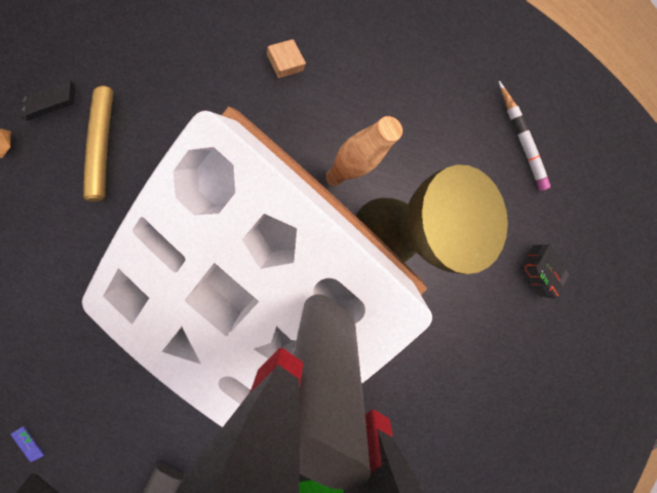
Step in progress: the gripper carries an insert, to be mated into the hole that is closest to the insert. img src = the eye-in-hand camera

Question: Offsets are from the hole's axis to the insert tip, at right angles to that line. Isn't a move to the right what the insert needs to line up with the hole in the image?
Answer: Yes
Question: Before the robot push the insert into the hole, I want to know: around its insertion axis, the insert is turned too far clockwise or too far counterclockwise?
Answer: Too far counterclockwise
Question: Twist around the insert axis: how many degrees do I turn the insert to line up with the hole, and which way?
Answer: 2°, clockwise
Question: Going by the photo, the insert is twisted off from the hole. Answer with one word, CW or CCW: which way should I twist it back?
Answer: CW
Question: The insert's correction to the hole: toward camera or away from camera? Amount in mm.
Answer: Toward camera, 3.9 mm.
